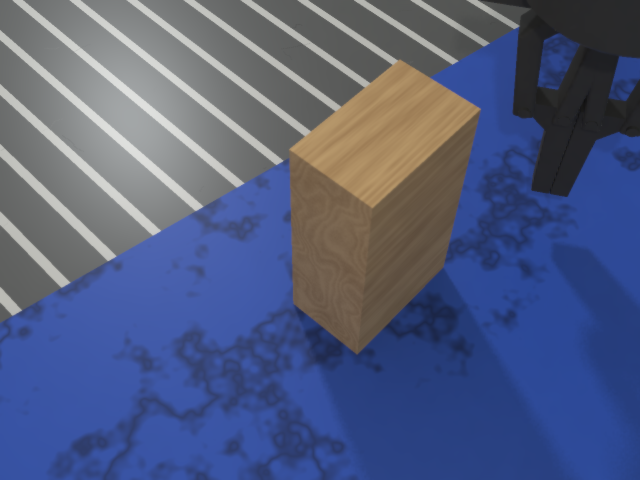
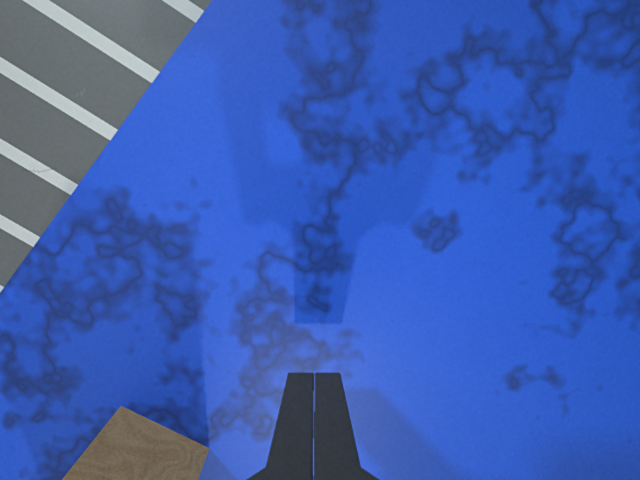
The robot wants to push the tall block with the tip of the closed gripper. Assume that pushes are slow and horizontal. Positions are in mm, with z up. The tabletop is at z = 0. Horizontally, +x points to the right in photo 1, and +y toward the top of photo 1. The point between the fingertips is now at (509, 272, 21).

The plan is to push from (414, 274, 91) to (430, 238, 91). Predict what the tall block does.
It starts to tip over.
